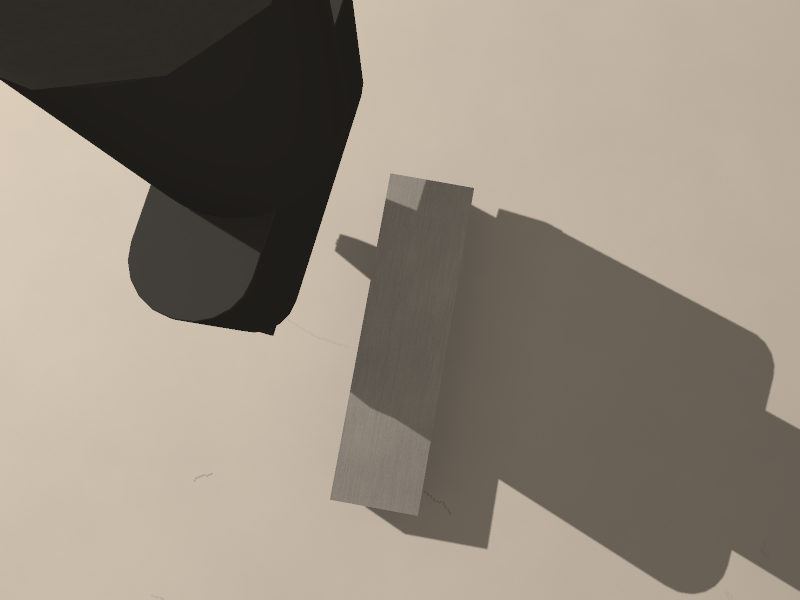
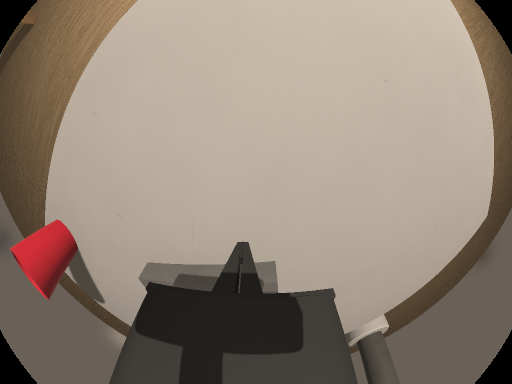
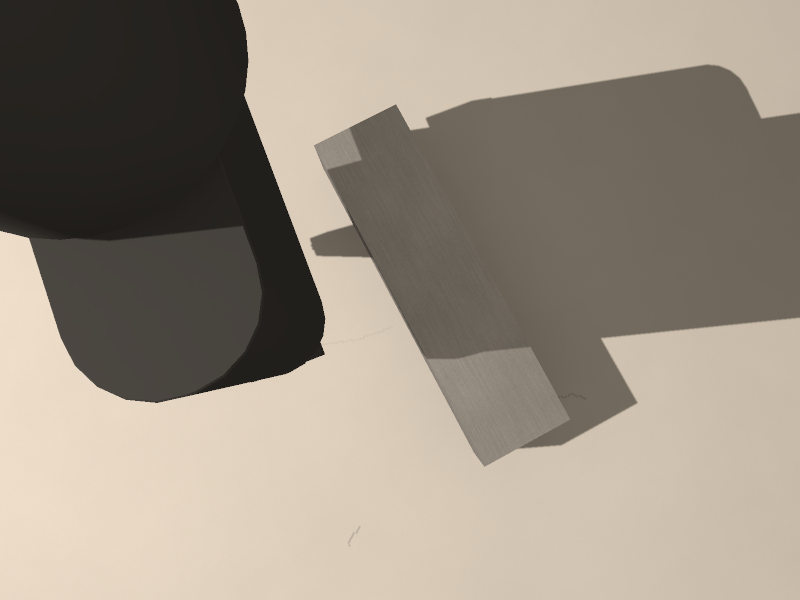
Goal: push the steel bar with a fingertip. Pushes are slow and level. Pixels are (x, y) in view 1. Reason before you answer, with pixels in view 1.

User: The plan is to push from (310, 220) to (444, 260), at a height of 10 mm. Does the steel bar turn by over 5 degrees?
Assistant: Center of mass: (403, 340)
Looking along the push, its line passes 36 mm left of the center of mass.
Pushing on the left turns it clockwise.
Answer: Yes.
